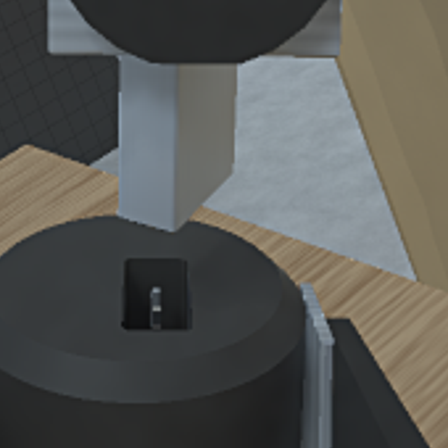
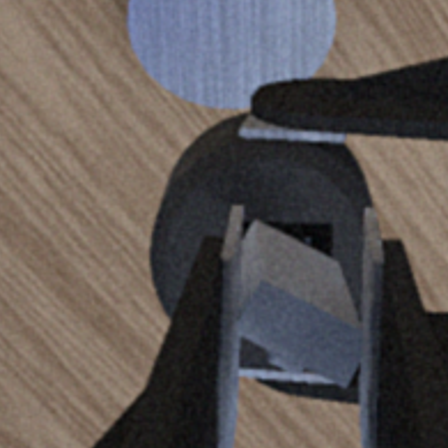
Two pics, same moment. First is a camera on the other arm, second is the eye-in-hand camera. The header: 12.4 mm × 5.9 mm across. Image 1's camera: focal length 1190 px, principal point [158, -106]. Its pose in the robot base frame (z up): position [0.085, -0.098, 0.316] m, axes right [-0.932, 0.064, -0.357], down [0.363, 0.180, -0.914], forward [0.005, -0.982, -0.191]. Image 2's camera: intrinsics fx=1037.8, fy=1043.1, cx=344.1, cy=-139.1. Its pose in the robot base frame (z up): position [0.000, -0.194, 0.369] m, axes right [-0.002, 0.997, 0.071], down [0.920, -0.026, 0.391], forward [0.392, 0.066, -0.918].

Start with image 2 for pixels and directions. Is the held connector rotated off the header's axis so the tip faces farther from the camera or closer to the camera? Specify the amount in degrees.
0 degrees
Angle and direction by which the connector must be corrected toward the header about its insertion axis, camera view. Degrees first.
28° counterclockwise
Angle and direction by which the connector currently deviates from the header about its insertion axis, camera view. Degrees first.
28° clockwise
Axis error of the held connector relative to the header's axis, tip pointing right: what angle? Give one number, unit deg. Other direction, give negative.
-5
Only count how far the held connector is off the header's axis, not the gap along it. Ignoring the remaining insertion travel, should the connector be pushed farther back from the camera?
Yes.
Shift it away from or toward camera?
Away
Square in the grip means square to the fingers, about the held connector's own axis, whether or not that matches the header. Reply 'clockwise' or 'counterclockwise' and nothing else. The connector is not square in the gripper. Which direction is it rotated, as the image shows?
clockwise
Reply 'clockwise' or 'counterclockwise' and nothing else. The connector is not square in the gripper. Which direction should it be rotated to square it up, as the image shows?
counterclockwise
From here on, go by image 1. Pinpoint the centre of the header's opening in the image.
[156, 292]
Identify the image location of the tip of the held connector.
[177, 195]
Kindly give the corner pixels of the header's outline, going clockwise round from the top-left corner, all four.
[124, 258], [188, 258], [193, 331], [121, 330]
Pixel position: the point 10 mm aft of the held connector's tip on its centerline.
[180, 87]
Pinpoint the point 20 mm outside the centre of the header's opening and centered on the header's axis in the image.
[160, 74]
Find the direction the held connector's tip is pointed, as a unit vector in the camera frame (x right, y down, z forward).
[-0.02, 0.96, 0.26]
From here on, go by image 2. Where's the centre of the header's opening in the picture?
[285, 245]
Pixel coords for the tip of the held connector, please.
[286, 260]
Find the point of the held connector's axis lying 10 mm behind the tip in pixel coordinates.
[295, 296]
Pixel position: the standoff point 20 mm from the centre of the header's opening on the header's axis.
[286, 314]
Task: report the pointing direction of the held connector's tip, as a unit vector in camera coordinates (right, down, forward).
[-0.15, -0.02, 0.99]
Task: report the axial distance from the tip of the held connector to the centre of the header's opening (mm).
9.1
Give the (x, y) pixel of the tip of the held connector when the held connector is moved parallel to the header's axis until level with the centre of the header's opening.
[285, 232]
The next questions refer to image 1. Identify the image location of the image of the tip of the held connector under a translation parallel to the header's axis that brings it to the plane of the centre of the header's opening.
[175, 293]
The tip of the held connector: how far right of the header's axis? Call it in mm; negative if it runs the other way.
+1.6
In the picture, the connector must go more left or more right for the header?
More left
